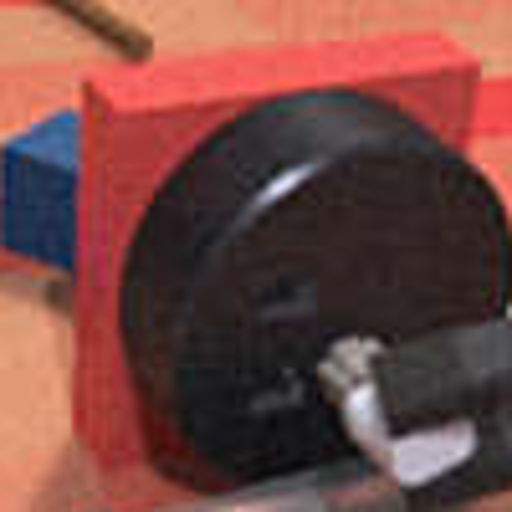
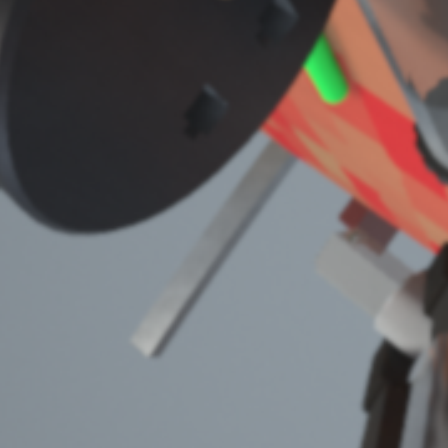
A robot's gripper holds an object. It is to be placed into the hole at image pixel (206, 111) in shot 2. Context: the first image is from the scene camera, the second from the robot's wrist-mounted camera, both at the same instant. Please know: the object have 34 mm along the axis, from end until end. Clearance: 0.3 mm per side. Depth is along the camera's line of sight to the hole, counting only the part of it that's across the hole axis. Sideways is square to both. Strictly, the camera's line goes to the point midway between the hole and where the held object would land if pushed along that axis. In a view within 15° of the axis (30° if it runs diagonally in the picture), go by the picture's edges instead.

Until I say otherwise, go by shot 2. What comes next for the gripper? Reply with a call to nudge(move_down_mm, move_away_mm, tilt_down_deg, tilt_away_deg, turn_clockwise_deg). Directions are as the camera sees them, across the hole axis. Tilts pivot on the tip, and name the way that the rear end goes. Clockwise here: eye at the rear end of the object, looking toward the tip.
nudge(-5.7, -5.6, -3, -2, 19)
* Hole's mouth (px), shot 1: [286, 302]
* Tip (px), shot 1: [346, 365]
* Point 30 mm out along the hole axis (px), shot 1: [360, 374]
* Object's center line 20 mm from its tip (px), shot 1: [397, 414]
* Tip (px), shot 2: [335, 244]
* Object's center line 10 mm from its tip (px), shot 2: [378, 278]
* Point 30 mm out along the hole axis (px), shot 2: [329, 199]
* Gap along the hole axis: 33.9 mm
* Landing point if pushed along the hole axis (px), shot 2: [200, 144]
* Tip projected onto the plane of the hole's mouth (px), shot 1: [263, 282]
